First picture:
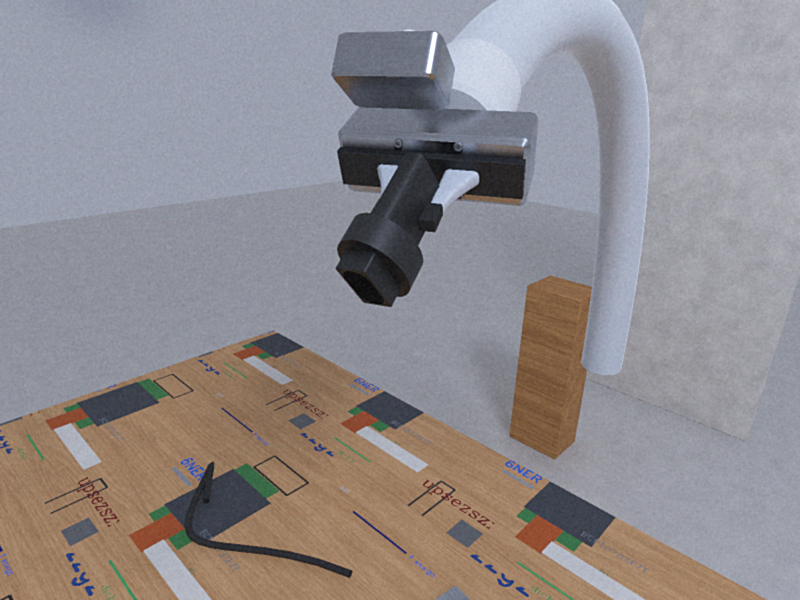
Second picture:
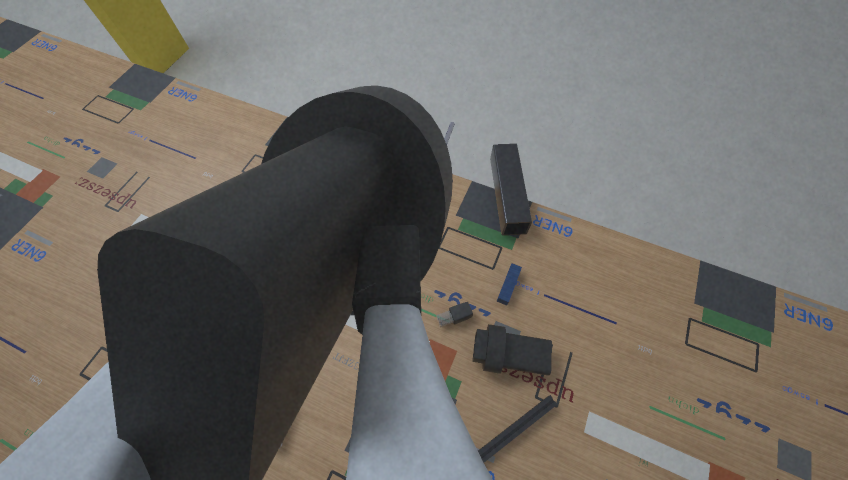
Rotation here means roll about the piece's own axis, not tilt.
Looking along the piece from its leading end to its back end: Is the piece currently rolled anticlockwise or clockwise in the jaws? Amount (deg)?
anticlockwise, 16°
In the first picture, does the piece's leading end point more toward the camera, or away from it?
toward
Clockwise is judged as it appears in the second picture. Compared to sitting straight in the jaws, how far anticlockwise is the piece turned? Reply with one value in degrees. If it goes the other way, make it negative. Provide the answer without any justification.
-16
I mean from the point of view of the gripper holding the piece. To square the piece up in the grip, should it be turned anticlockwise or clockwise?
anticlockwise
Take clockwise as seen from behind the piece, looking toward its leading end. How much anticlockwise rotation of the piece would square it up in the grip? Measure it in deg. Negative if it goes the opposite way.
16
